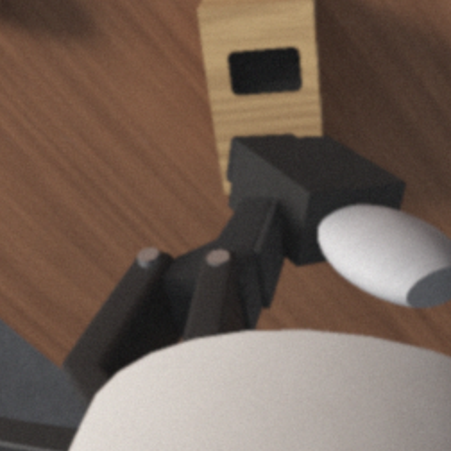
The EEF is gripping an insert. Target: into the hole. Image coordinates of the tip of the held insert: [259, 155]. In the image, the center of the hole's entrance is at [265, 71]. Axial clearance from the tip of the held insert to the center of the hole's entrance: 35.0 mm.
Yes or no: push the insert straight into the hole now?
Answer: No. Tilt the insert's back end 32.5° left and 9.1° to the far side, pivoting on its tip. Turn it 16.6° counterclockwise, as seen from its back end. Move the insert 2.2 mm left and 11.5 mm to the near side. Then push it straight in.
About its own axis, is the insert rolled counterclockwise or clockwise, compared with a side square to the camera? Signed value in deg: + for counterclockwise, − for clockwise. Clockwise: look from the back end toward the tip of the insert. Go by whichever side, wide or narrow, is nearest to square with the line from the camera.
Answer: 33.3
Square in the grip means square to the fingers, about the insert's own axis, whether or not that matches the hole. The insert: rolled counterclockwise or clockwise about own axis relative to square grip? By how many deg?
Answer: 16.7° clockwise
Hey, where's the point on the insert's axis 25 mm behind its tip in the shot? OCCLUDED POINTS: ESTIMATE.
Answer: [307, 190]
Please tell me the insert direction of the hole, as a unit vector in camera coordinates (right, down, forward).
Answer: [-0.08, -0.58, 0.81]
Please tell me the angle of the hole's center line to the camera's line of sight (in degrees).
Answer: 21.5
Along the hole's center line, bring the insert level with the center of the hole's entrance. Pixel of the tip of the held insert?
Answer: [266, 105]
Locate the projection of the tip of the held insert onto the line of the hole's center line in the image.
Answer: [256, 118]
